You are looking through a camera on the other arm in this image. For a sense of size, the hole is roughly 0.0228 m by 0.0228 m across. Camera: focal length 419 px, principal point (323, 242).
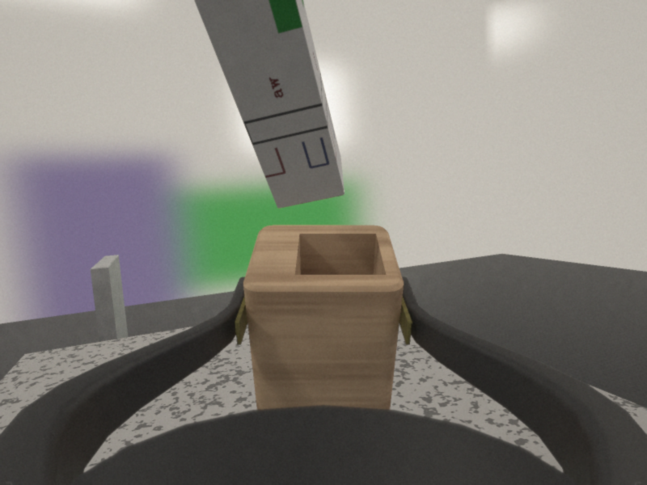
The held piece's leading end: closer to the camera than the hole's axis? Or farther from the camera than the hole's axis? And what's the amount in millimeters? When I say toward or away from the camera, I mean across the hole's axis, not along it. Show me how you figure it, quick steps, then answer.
Tip at (311, 183), hole at (339, 252)
Gap along the axis ≈ 19.4 mm
Pushed straight in, it lands at (312, 249)
Its miss has a component of 2.4 px farther from the camera
Scale that way ≈ 1.77 px/mm
Offset = 2.4 / 1.77 = 1.4 mm
Answer: 1.4 mm farther

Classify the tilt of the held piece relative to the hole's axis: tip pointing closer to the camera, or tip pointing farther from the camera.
farther

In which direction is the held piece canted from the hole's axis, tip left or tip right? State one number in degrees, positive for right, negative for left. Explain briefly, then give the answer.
Tip at (311, 183)
30 mm back along its center line: (275, 68)
If it were straight, that would be at (309, 55)
The difference has a component of 31.9 px left
At about 4.66 px/mm, that's 31.9 / 4.66 = 6.8 mm
Its back end leans asin(6.8 / 30) = 13° that way, so its tip points right
Answer: +13

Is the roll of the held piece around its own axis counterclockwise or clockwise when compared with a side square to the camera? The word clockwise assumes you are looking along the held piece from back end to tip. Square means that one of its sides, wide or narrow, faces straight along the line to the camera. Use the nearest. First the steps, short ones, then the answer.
Across its tip, its midline runs from (283, 189) to (340, 177)
Square to the camera, that would run from (283, 192) to (339, 174)
So it's rolled about 10° clockwise
Answer: clockwise

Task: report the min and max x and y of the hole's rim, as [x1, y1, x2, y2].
[294, 233, 386, 274]

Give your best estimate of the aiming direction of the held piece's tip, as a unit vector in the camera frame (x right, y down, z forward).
[0.23, 0.70, 0.67]

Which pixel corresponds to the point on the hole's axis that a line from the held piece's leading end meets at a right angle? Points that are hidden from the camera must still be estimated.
(340, 185)
